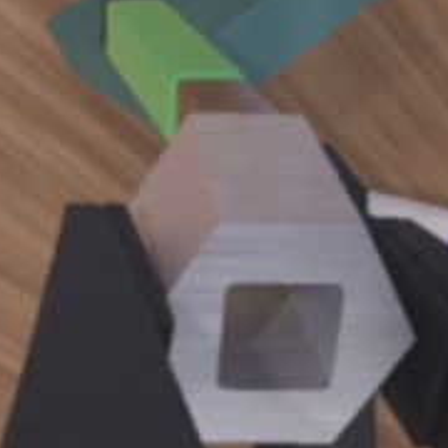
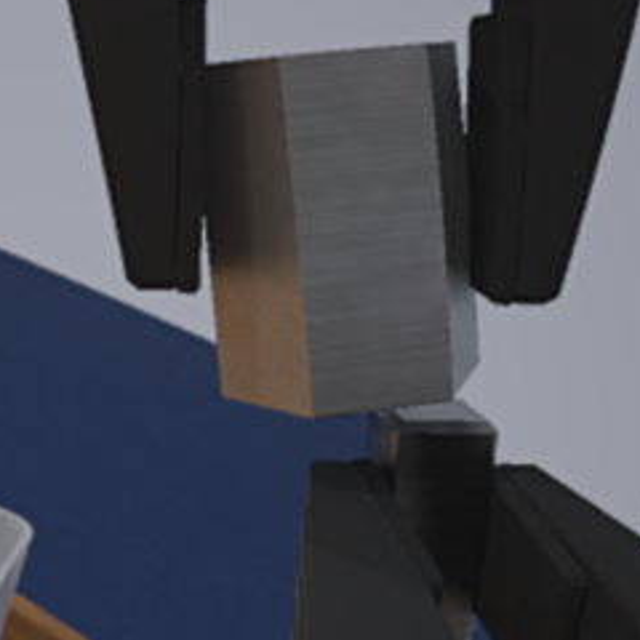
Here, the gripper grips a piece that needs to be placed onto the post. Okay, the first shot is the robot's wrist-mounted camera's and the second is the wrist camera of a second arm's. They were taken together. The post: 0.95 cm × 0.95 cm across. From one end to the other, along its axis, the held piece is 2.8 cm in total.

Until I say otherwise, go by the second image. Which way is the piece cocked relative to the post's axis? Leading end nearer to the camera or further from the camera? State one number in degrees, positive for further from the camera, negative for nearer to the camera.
3
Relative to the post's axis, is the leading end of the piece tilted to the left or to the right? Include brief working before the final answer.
Leading end at (354, 381)
20 mm back along its center line: (334, 149)
If it were straight, that would be at (368, 149)
The difference has a component of 34.0 px to the left
At about 11.87 px/mm, that's 34.0 / 11.87 = 2.9 mm
Its back end leans asin(2.9 / 20) = 8° that way, so its leading end points to the right
So: Right
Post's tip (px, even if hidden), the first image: (294, 213)
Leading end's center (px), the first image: (239, 206)
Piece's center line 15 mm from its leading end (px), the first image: (259, 268)
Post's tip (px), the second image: (433, 408)
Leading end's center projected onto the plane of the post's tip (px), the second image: (352, 401)
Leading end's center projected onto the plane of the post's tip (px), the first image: (234, 200)
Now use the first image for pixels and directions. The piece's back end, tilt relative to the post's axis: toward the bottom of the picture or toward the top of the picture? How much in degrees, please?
Down, 1°
